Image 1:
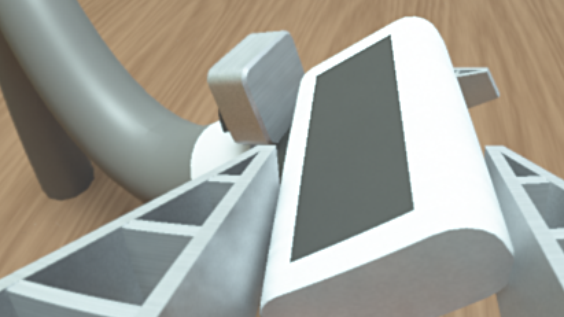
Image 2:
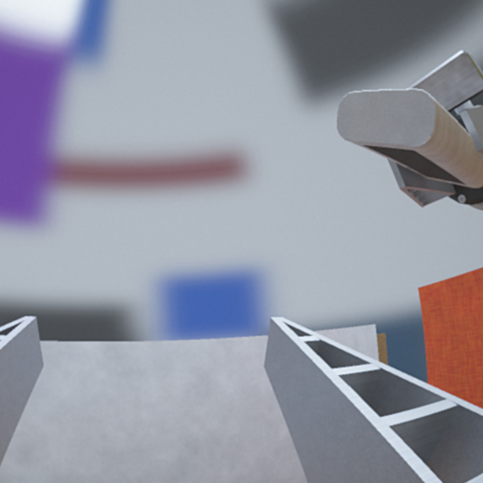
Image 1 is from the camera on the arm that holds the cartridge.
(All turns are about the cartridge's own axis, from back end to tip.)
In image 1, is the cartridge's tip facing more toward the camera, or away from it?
Away

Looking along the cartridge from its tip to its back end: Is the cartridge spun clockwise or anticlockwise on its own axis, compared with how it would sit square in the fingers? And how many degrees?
Clockwise, 30 degrees

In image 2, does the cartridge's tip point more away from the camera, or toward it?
Toward

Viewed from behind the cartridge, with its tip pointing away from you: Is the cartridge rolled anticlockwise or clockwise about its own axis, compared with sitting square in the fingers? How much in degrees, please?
Anticlockwise, 30 degrees
